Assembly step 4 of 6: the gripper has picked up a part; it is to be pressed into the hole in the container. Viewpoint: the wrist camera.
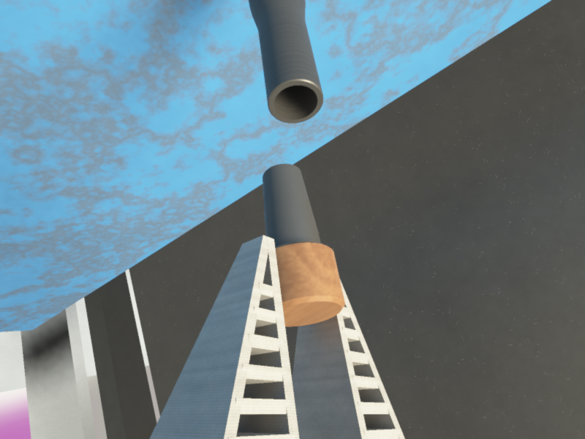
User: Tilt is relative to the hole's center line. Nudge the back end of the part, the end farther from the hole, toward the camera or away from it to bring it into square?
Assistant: Toward the camera

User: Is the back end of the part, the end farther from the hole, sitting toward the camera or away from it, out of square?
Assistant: Away from it

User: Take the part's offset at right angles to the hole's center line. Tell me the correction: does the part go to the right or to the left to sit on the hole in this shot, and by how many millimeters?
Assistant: To the right, 7.9 millimeters

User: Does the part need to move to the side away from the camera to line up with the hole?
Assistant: Yes
